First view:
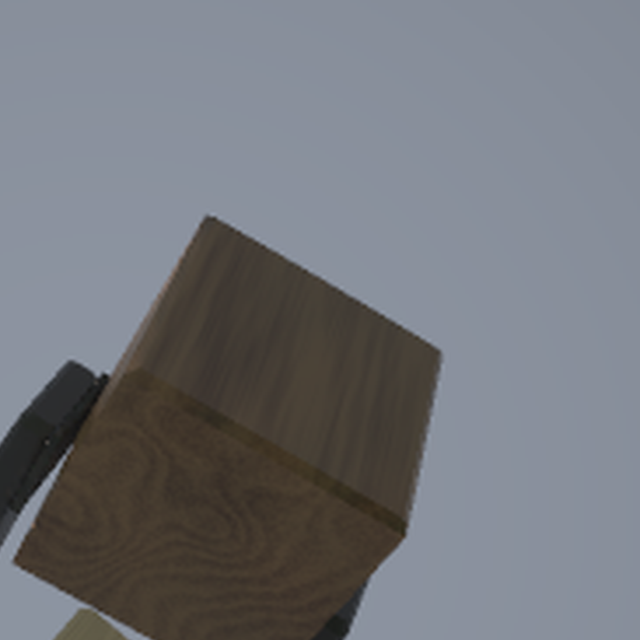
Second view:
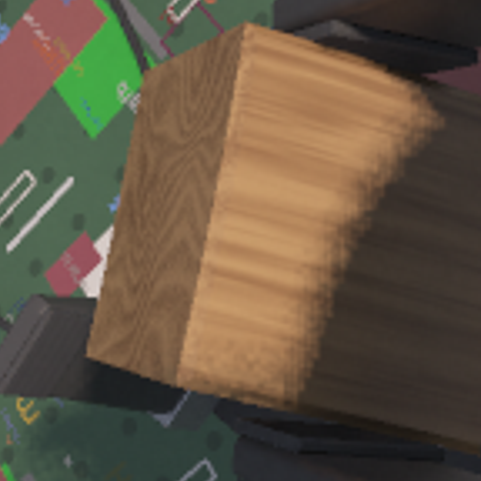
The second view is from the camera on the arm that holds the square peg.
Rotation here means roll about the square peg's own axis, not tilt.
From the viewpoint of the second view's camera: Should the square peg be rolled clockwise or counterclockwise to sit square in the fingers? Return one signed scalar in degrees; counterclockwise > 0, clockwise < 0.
7
